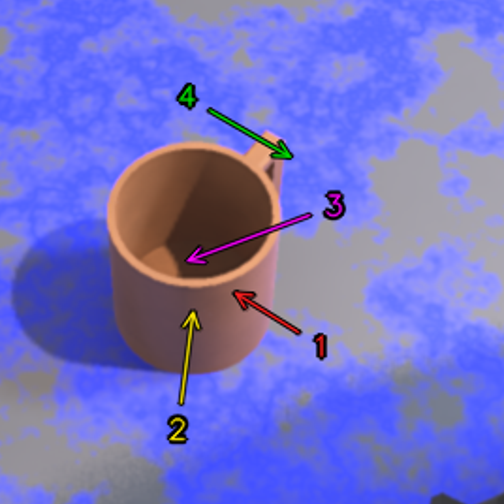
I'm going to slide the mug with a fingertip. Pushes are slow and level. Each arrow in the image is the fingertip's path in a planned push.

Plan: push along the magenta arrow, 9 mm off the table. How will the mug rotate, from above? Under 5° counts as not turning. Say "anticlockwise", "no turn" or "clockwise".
anticlockwise
